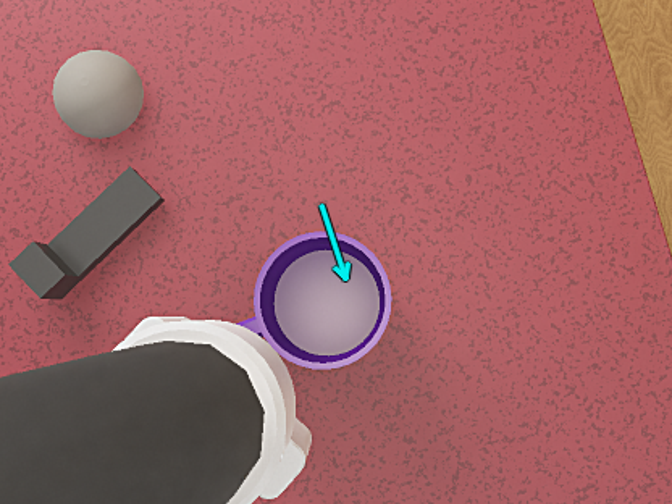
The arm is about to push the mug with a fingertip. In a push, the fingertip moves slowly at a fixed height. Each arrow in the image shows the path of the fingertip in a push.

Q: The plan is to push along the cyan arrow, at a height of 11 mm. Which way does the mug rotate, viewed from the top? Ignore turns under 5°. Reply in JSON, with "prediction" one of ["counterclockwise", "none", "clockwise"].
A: {"prediction": "clockwise"}
